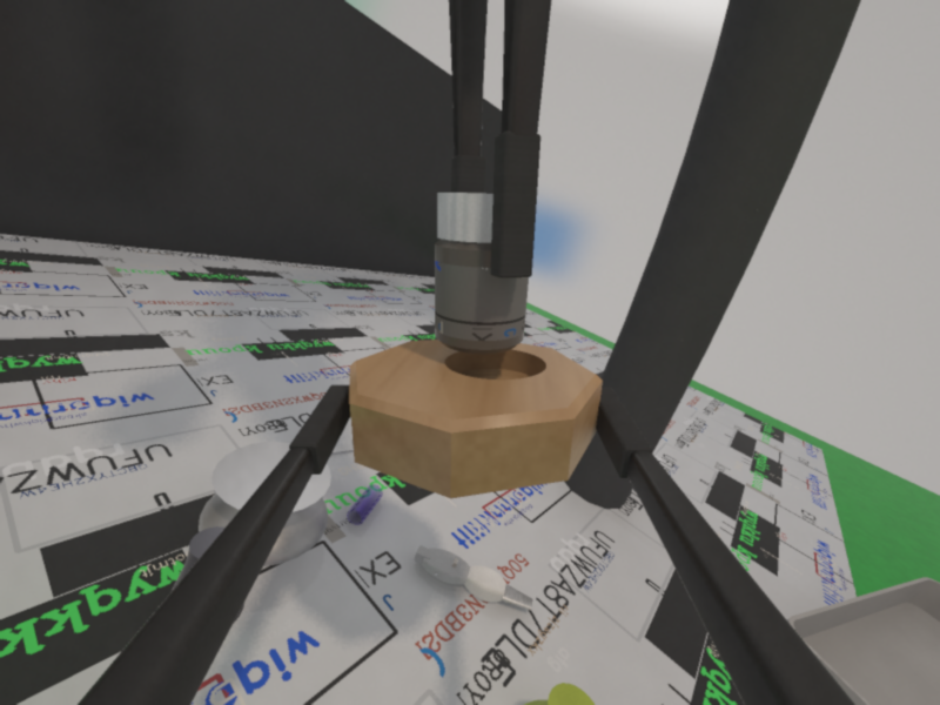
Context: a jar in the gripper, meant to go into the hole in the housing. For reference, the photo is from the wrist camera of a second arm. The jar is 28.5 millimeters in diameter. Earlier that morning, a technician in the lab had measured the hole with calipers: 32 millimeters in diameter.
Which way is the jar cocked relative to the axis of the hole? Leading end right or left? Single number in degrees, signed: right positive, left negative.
-1

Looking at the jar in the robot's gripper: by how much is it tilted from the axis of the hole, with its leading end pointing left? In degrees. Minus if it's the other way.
1

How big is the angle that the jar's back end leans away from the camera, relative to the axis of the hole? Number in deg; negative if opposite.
-3

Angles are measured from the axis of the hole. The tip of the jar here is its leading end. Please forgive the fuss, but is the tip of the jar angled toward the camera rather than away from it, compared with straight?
No

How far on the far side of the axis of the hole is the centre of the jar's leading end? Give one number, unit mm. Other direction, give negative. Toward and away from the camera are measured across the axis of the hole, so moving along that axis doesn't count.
5.1

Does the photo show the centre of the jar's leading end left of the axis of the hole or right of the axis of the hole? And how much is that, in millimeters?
5.4 mm left

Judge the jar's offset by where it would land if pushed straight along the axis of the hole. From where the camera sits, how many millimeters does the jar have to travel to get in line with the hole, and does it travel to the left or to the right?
5.4 mm, to the right
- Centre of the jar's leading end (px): (478, 340)
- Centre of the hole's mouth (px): (495, 362)
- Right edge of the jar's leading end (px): (516, 342)
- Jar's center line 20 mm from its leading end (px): (481, 278)
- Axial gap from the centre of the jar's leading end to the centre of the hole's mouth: 5.4 mm
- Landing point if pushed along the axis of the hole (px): (478, 356)
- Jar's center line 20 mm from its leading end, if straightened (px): (480, 278)
